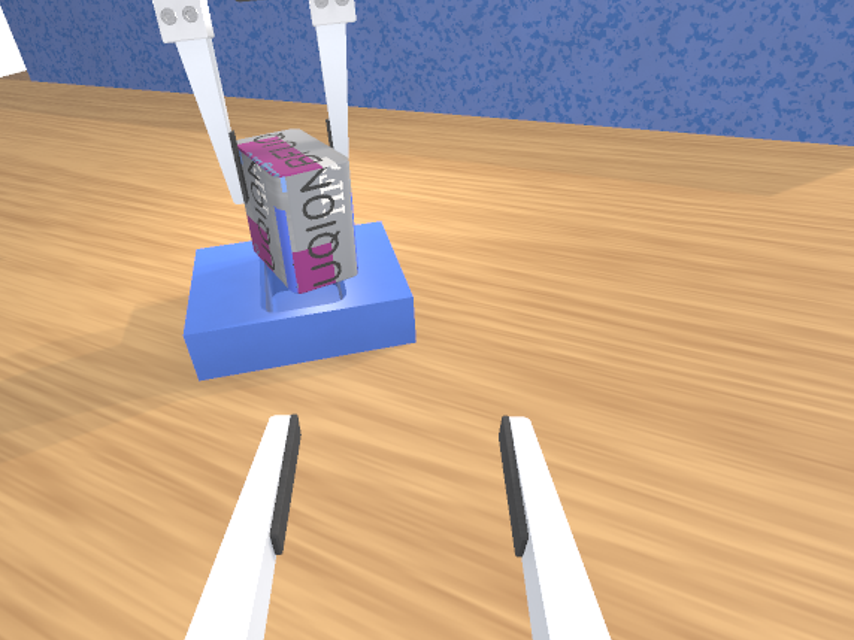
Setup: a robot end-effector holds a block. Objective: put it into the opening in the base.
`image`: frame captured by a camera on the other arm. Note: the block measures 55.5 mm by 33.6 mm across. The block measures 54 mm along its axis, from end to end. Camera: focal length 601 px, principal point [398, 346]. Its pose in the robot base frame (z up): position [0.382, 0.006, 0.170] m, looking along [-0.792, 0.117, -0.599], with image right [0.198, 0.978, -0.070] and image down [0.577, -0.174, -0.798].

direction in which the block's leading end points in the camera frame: [0.04, 0.80, 0.59]
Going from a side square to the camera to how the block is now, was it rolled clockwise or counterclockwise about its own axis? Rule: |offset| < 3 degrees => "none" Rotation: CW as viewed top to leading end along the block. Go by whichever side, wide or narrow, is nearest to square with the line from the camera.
counterclockwise
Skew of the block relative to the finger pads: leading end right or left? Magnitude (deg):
2 degrees left
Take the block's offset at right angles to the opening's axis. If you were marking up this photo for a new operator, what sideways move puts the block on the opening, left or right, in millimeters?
Left, 2.9 mm
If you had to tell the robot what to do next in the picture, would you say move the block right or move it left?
I'd say move it left.
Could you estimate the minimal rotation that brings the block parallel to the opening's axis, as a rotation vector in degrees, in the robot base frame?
[2, 0, 0]
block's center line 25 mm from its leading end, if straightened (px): [295, 213]
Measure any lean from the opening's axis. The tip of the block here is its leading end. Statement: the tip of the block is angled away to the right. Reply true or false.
false
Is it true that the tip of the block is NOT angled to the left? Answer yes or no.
no
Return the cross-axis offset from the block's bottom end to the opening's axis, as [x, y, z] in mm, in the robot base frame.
[0.0, -2.9, 0.0]
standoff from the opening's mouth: 6.9 mm
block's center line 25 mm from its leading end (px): [297, 212]
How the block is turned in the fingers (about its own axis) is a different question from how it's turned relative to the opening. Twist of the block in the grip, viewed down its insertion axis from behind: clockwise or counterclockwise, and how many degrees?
Counterclockwise 23°
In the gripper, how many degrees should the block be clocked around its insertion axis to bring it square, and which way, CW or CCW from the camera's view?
23° CW
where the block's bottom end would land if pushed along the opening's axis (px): [306, 273]
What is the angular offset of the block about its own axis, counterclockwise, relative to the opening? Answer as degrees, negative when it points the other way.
20
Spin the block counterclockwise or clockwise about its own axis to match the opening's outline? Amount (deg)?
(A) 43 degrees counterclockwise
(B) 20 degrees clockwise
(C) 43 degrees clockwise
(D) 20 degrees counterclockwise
B
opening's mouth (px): [300, 274]
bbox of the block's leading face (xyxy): [252, 232, 360, 295]
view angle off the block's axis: 62 degrees
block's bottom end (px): [304, 261]
